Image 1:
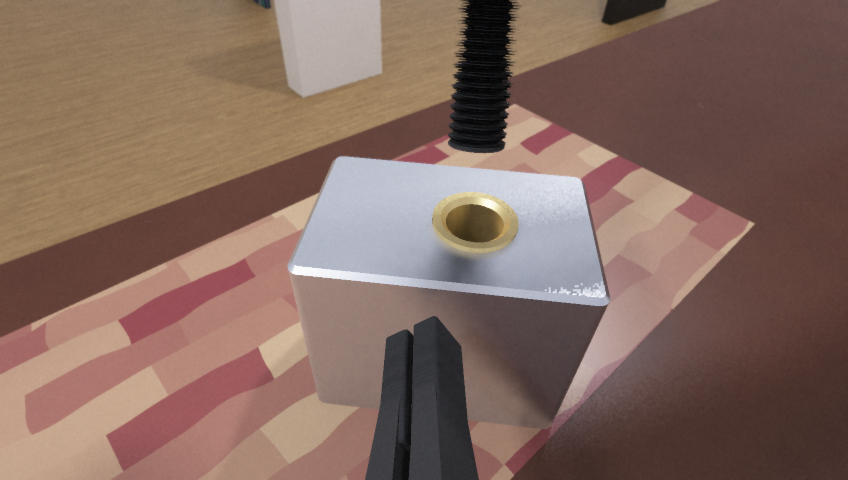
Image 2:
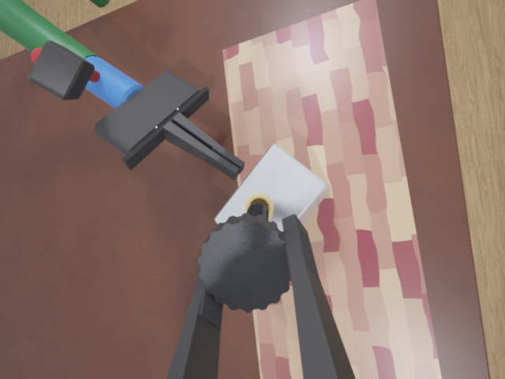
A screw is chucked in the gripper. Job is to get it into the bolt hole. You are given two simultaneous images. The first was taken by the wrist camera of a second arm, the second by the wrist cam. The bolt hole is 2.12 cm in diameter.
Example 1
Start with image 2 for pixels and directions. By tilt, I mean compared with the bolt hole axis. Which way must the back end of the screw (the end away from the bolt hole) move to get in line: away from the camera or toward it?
Away from the camera
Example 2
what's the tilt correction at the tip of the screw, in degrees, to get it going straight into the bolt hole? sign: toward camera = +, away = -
+14°
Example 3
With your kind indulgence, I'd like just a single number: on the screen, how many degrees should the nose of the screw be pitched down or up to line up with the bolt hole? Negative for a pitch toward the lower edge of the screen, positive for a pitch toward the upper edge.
-13°
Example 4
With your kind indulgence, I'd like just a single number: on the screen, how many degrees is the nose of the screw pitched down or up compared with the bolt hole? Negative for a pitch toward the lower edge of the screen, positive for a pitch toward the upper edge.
+13°
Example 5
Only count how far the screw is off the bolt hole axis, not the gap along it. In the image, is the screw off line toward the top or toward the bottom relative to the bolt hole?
Toward the bottom
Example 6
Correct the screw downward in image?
No
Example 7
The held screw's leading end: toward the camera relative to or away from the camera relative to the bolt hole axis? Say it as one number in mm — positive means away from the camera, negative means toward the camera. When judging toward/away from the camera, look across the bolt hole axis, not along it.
-7.6
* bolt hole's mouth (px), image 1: (475, 218)
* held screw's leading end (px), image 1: (475, 146)
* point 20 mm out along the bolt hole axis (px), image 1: (481, 173)
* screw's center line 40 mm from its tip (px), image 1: (488, 16)
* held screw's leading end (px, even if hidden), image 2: (257, 212)
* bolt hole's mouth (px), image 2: (258, 208)
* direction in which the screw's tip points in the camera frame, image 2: [0.07, -0.16, 0.98]
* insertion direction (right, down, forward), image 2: [0.34, 0.04, 0.94]
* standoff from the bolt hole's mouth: 24.8 mm
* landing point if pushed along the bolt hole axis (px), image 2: (265, 211)
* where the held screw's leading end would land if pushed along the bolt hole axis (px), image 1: (468, 203)
